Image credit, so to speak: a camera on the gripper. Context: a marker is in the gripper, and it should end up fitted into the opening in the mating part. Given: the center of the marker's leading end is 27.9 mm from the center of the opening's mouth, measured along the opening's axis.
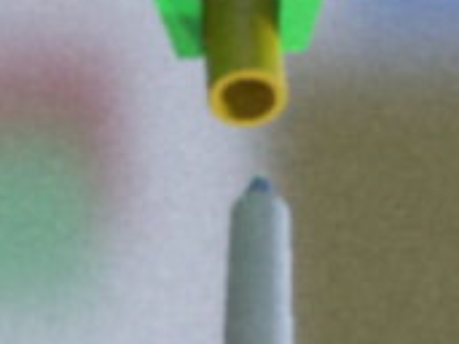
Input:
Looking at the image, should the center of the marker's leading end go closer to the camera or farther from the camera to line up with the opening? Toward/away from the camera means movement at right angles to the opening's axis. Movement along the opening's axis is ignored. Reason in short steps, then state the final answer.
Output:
Leading end at (259, 172), opening at (247, 99)
Gap along the axis ≈ 27.9 mm
Pushed straight in, it lands at (250, 82)
Its miss has a component of 16.5 px closer to the camera
Scale that way ≈ 3.05 px/mm
Offset = 16.5 / 3.05 = 5.4 mm
Answer: farther
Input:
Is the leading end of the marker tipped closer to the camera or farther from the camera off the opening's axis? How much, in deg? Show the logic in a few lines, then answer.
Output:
If it were straight, the marker would be seen about 49° from end-on
It's seen about 30° from end-on
Its rear end leans 49 - 30 = 19° closer to the camera, so its leading end points farther from the camera
Answer: 19° farther
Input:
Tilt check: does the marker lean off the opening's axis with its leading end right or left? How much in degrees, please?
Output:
4° right
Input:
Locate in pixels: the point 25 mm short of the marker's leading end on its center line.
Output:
(258, 233)
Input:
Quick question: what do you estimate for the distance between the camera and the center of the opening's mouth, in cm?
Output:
26.8 cm
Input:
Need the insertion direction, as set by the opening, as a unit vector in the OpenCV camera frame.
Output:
[-0.07, -0.89, 0.45]
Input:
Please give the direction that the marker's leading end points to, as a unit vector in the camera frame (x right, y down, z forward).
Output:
[0.03, -0.70, 0.72]
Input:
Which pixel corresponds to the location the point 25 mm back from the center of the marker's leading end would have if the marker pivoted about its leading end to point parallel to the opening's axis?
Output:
(269, 261)
